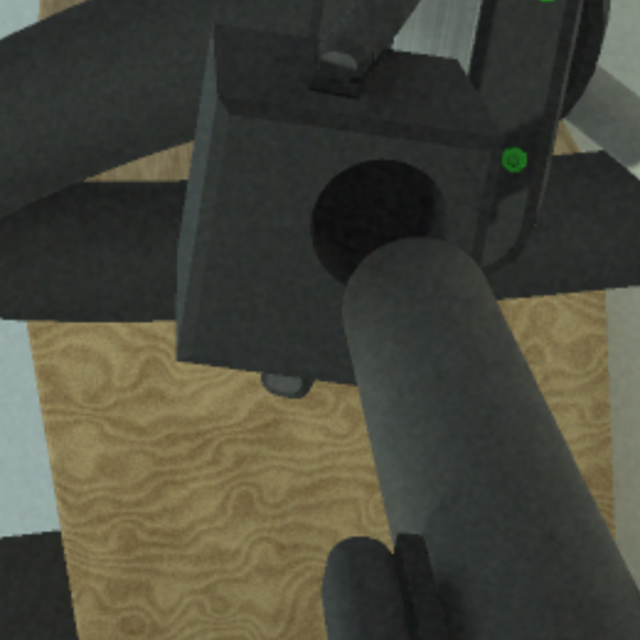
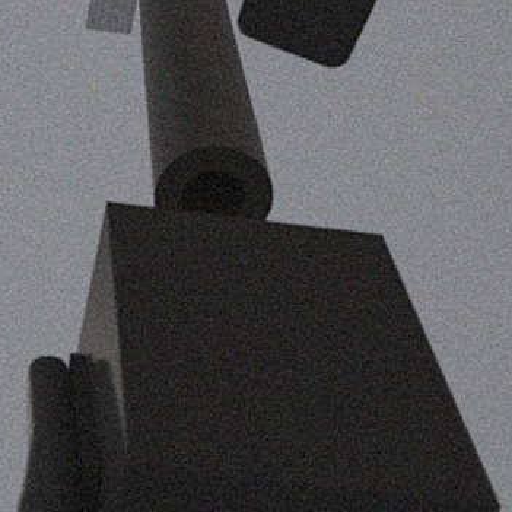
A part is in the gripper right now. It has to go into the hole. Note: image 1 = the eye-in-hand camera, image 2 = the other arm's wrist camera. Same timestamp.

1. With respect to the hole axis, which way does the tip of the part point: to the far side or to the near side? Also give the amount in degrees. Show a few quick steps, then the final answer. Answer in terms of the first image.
If it were straight, the part would be seen about 21° from end-on
It's seen about 18° from end-on
Its tail end leans 21 - 18 = 3° to the near side, so its tip points to the far side
Answer: 3° to the far side
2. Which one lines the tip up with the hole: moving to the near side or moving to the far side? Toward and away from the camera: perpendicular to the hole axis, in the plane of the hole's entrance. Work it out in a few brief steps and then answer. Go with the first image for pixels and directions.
The first image: tip at (417, 309), hole at (380, 227)
The second image: tip at (213, 198), hole at (252, 298)
Let g be the gap along the axis, d the offset away from the first image's camera, and s the offset to the right in the first image
s ≈ 1.1 mm
In the first image it looks 10.4 mm out along the axis: 0.31 g + 0.95 d - 0.01 s = 10.4
In the second image it looks 15.5 mm out along the axis: 0.62 g + 0.61 d + 0.49 s = 15.5
Solving: g = 19.7 mm, d = 4.5 mm
Answer: near side
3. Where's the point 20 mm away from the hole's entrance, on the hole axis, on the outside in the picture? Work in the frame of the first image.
(397, 278)
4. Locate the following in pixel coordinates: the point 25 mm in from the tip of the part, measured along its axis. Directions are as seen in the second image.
(200, 120)
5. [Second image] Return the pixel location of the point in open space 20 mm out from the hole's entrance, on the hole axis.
(232, 216)
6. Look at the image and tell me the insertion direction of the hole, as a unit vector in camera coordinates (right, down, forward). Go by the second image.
[-0.03, 0.51, -0.86]
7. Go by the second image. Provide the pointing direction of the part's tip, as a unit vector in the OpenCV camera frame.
[-0.07, 0.49, -0.87]
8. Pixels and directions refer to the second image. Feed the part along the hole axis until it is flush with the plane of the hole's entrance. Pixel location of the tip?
(231, 278)
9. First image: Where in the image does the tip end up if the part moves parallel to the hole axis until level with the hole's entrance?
(399, 256)
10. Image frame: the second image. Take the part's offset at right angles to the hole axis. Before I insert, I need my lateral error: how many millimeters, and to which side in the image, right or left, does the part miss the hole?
2.0 mm, left
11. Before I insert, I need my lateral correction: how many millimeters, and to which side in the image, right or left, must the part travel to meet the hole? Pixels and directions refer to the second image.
2.0 mm, right
